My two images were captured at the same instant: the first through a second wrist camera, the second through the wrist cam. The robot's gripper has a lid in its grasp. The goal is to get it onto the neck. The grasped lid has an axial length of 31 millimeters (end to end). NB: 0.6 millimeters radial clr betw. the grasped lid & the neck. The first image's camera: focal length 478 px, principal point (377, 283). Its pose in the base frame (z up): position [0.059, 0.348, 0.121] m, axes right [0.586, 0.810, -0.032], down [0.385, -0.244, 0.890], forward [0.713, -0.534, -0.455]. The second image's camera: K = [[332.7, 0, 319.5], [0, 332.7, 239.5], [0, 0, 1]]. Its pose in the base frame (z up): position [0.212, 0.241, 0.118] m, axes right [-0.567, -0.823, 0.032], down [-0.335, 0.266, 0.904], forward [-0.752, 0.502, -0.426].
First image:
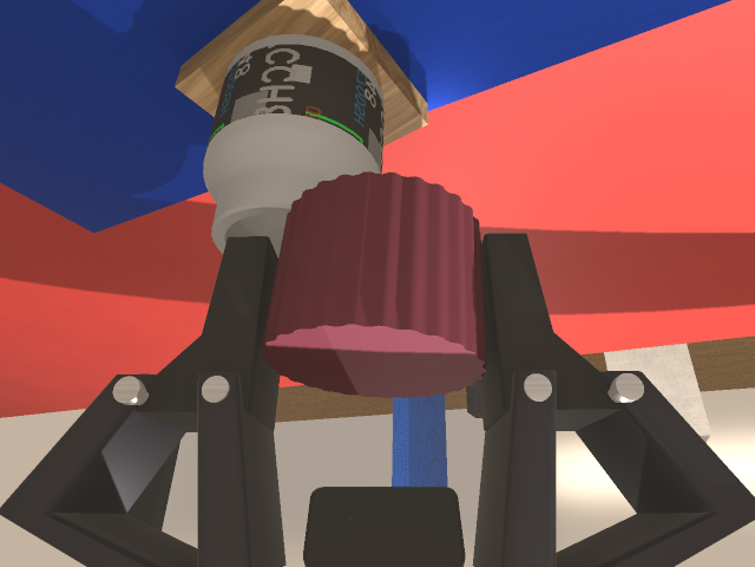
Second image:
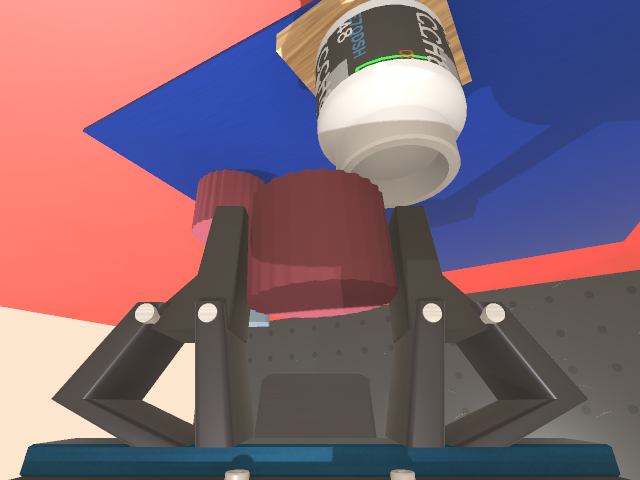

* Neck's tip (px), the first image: (285, 248)
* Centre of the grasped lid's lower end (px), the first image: (382, 236)
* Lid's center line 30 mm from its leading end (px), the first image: (373, 363)
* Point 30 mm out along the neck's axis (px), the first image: (269, 362)
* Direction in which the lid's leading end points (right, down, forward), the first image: [0.07, -0.88, 0.47]
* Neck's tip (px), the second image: (397, 178)
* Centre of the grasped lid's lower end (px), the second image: (316, 208)
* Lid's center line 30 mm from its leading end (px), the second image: (322, 298)
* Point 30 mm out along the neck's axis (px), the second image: (411, 271)
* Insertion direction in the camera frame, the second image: [-0.03, -0.90, 0.43]
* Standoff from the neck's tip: 3.2 mm
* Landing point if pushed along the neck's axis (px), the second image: (316, 200)
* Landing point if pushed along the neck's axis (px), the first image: (383, 224)

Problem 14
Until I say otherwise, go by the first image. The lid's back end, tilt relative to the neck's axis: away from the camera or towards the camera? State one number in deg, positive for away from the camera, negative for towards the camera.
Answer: -0.7

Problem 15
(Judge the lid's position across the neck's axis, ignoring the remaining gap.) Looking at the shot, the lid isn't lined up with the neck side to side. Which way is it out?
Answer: Right

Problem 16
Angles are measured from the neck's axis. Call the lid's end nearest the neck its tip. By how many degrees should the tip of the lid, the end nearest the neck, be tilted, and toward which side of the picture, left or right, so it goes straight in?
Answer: 2.1° to the left

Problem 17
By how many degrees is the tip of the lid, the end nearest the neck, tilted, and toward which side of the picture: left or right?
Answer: 2.1° to the right

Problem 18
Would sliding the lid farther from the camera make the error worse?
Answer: No

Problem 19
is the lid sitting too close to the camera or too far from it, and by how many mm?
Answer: too close to the camera, 14.9 mm

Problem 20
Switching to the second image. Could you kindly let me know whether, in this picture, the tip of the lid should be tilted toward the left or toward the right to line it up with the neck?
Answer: The tip should be tilted toward the right.

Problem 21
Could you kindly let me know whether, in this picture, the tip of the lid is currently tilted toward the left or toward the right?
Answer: The tip is tilted toward the left.
